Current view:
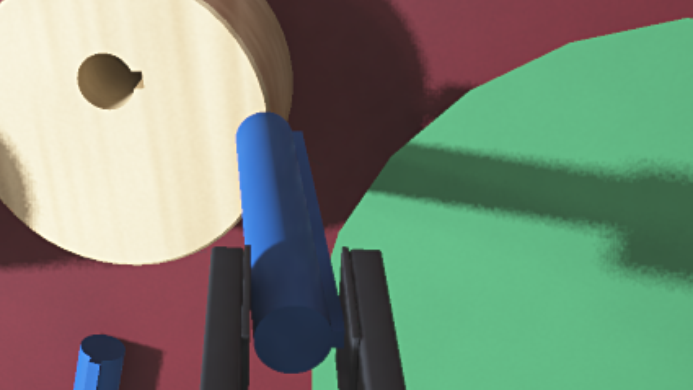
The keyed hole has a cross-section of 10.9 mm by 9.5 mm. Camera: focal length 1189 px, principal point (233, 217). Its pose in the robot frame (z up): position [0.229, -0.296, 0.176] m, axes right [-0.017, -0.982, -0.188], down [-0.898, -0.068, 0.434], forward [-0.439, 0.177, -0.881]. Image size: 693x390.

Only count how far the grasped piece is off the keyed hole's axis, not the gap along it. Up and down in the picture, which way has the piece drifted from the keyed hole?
Down
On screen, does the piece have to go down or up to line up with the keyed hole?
Up
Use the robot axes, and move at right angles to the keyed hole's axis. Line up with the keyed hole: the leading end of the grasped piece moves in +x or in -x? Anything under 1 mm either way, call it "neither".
+x
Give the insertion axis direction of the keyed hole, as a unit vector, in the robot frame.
[0.00, 0.00, -1.00]
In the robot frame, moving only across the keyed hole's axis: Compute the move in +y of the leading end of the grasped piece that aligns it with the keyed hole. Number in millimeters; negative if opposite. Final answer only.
25.8
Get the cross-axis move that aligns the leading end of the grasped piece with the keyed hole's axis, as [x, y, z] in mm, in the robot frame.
[6.9, 25.8, 0.0]
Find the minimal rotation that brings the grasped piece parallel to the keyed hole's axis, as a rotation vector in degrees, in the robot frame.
[-13, 0, 0]
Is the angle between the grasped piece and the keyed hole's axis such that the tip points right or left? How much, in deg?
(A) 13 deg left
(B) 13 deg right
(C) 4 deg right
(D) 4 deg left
A
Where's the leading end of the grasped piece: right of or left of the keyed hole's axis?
right
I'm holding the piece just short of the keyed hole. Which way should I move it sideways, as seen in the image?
Left.
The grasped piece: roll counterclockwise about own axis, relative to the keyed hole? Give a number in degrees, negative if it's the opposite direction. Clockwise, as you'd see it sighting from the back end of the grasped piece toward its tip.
-7
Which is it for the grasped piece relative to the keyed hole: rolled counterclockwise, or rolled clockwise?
clockwise
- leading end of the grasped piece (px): (264, 138)
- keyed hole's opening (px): (105, 81)
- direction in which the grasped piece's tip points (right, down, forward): [-0.03, -0.44, 0.90]
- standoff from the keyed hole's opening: 3.0 mm
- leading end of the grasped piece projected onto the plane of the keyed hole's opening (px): (267, 131)
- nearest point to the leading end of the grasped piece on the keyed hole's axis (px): (100, 88)
